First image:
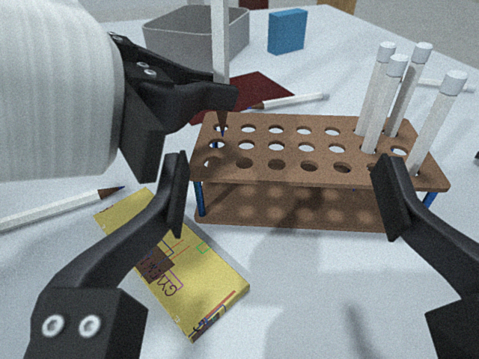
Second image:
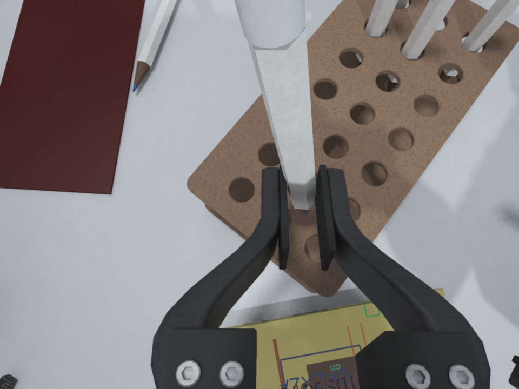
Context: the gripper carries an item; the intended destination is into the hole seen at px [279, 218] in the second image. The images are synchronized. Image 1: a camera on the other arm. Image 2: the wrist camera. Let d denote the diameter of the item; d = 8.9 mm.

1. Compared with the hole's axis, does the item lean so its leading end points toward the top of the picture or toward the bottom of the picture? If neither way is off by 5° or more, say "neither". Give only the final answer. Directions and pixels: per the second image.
down
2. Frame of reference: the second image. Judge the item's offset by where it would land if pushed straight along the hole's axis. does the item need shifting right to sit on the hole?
no
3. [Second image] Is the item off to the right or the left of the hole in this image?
The right
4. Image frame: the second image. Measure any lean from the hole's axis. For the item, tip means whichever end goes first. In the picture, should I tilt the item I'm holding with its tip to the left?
Yes
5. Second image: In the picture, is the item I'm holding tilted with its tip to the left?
No
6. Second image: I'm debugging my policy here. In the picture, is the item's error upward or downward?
Downward
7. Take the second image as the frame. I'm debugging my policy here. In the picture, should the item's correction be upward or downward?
Upward
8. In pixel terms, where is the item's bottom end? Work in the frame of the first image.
(222, 136)
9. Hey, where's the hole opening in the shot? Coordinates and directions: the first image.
(216, 142)
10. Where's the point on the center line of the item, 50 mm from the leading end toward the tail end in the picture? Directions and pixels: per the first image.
(220, 48)
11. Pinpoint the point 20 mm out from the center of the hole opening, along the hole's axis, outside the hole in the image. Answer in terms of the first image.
(214, 116)
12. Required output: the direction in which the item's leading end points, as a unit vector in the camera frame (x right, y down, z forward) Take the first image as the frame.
[-0.02, 0.85, 0.53]
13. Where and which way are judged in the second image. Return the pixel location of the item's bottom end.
(305, 215)
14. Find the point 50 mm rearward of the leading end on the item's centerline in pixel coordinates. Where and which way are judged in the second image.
(295, 152)
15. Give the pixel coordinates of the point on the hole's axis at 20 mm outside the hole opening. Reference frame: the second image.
(280, 208)
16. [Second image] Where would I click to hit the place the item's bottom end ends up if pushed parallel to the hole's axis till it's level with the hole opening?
(303, 219)
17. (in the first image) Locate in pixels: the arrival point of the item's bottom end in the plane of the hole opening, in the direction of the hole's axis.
(223, 150)
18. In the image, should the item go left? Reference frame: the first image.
Yes
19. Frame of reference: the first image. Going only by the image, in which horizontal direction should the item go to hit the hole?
Leftward
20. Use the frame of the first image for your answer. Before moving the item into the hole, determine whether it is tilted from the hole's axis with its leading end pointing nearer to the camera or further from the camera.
nearer
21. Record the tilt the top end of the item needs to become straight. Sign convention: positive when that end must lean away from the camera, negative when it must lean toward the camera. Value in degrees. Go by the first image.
-10.4°
